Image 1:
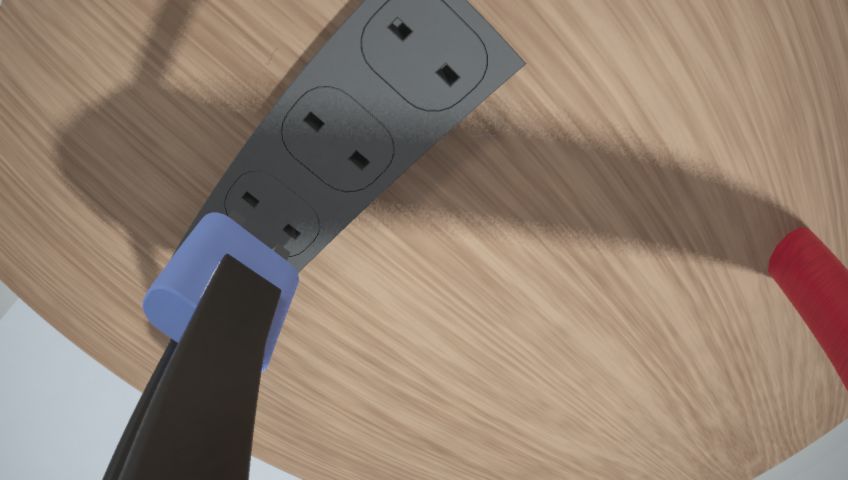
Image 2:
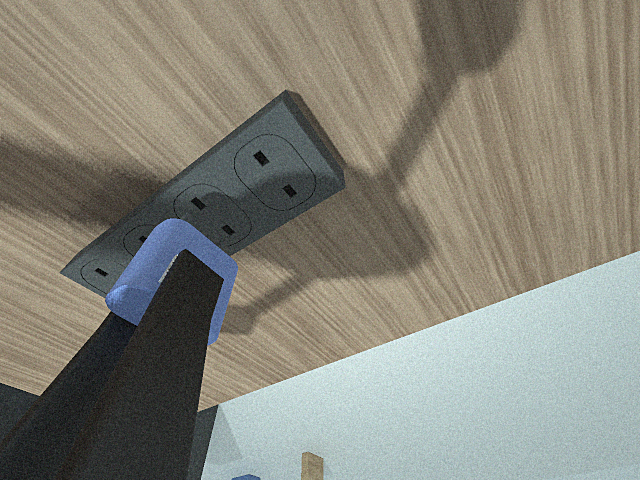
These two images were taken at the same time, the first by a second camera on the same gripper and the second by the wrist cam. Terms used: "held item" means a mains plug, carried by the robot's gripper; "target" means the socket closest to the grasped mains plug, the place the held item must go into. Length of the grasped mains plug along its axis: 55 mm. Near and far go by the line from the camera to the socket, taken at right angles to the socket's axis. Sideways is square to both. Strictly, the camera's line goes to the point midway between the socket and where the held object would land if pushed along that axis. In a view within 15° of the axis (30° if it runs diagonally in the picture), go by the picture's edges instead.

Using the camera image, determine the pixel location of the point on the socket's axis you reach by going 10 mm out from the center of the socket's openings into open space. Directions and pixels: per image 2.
(208, 228)
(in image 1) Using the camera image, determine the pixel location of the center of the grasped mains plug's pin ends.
(260, 233)
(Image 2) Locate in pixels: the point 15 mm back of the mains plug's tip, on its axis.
(198, 251)
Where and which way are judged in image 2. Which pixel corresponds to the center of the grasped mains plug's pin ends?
(207, 232)
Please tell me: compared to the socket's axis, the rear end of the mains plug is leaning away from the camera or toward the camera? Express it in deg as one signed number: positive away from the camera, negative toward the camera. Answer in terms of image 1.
-1
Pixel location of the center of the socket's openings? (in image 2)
(213, 217)
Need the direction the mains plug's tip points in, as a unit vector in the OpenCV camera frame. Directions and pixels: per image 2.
[-0.02, -0.63, 0.78]
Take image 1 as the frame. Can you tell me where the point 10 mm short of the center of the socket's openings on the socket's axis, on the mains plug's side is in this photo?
(262, 229)
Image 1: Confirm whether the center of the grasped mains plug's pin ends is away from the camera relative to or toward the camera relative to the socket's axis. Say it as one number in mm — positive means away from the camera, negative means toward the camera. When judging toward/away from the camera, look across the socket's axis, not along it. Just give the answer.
0.0
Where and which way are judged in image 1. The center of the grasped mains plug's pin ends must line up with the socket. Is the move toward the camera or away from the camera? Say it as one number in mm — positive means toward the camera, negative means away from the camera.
0.0
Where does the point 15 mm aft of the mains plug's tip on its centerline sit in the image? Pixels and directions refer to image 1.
(246, 256)
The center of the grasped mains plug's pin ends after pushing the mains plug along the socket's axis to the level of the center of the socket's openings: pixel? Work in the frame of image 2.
(213, 217)
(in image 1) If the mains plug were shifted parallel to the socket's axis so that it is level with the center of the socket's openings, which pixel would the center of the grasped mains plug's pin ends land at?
(270, 216)
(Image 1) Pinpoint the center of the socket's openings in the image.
(270, 216)
